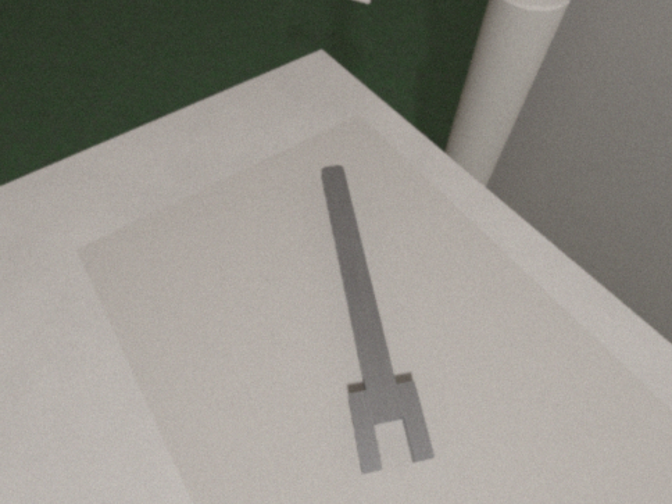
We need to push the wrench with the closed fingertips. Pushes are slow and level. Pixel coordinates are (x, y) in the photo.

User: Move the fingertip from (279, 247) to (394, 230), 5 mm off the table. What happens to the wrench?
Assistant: It slides, and turns clockwise by about 25° (seen from above).
